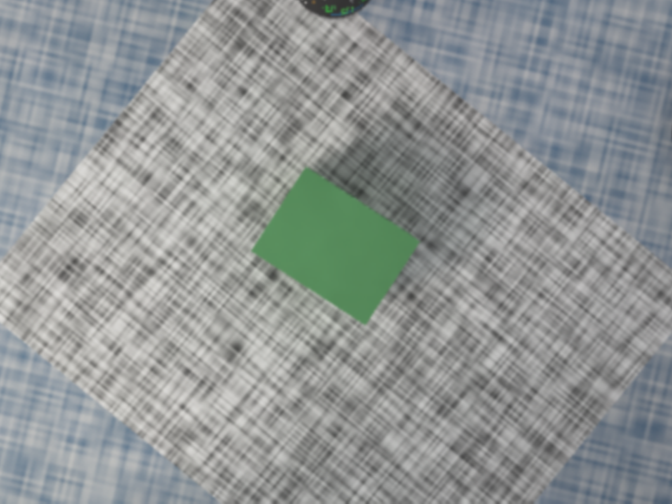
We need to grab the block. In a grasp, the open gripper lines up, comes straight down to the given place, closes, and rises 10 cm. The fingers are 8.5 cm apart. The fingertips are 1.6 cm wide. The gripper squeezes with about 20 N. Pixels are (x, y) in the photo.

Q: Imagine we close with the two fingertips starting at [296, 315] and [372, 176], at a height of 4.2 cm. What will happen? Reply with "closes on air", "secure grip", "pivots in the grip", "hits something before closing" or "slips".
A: secure grip
